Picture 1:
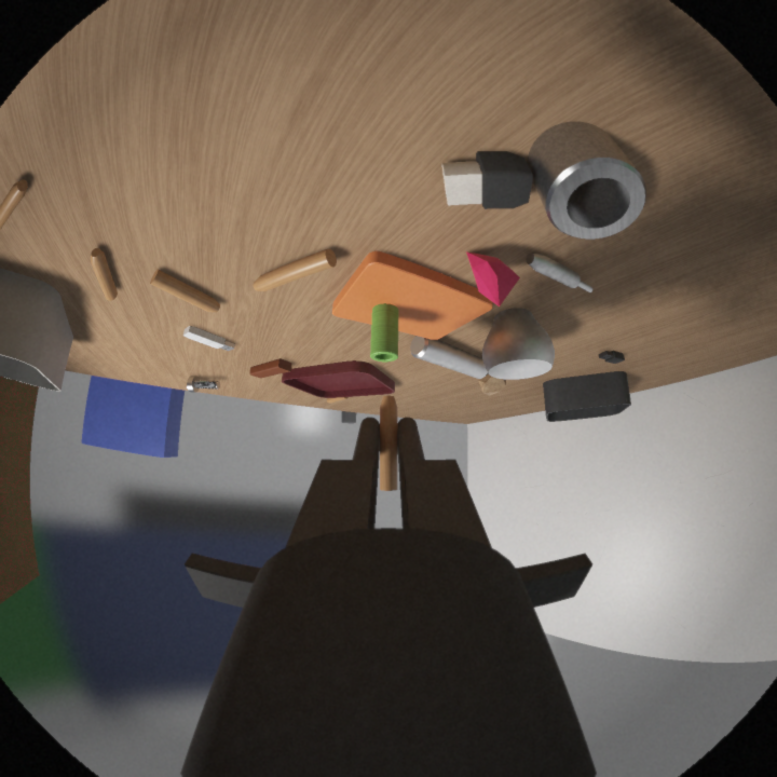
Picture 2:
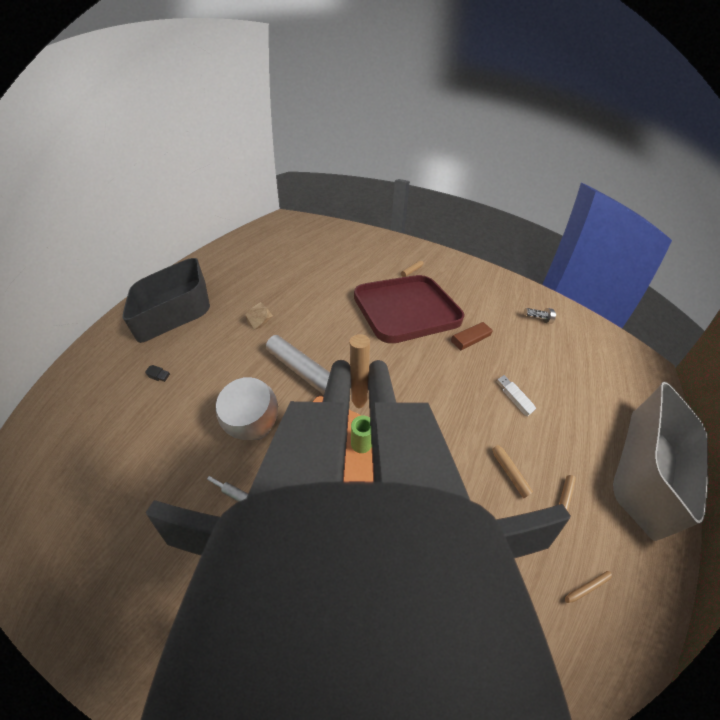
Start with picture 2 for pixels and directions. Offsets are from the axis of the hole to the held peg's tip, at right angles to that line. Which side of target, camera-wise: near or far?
Far.
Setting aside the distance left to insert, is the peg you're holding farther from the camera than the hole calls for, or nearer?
Farther
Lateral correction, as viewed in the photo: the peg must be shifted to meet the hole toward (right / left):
Right
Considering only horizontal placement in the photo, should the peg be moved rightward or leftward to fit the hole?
It should be moved rightward.
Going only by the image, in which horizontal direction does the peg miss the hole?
Leftward
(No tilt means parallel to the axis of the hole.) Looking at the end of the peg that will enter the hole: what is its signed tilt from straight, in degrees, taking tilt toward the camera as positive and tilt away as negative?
3°
